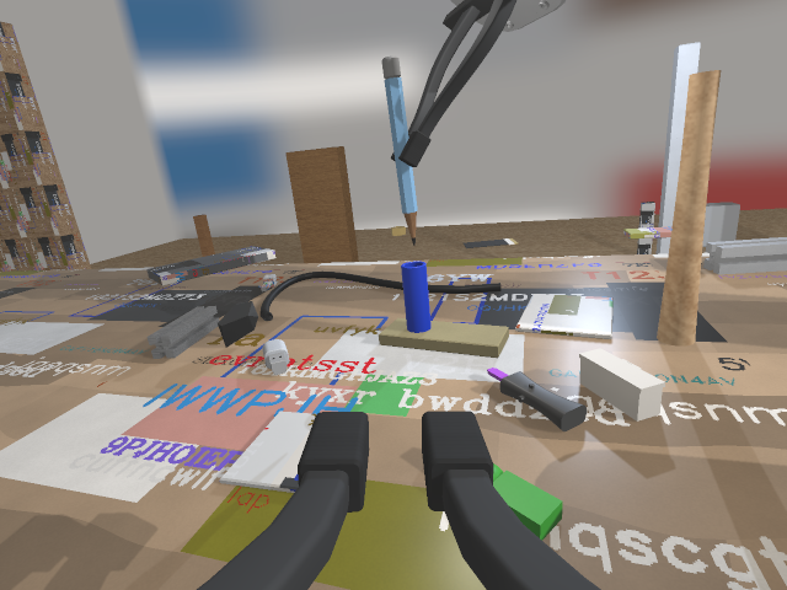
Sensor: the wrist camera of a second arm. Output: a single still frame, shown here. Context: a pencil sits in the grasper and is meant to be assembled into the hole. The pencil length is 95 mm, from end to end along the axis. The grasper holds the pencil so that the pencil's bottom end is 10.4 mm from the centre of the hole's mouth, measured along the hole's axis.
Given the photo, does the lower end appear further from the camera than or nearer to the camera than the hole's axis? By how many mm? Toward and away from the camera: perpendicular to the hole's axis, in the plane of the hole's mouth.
Hard to tell from this view: probably between 3 mm nearer and 10 mm further. I'd look again from closer, or from another side.
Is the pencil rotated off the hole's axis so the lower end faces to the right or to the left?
right
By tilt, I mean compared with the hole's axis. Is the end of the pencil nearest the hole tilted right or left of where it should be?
right
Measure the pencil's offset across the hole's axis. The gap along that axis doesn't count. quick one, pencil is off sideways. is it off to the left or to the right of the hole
to the right
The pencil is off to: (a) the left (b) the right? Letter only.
b
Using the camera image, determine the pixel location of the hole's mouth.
x=413, y=264
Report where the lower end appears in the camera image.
x=414, y=245
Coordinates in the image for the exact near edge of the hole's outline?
x=413, y=266
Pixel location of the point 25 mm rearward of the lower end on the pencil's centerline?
x=408, y=201
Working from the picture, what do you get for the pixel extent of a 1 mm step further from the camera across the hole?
0.4
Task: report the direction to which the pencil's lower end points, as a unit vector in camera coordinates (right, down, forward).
[0.14, 0.93, 0.34]
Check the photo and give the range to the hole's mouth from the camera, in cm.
24.7 cm
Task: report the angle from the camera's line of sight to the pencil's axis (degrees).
76
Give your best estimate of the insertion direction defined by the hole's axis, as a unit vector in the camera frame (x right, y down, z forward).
[0.10, 0.95, 0.31]
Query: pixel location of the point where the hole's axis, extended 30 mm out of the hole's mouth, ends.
x=408, y=211
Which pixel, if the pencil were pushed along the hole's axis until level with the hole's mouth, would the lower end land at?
x=415, y=263
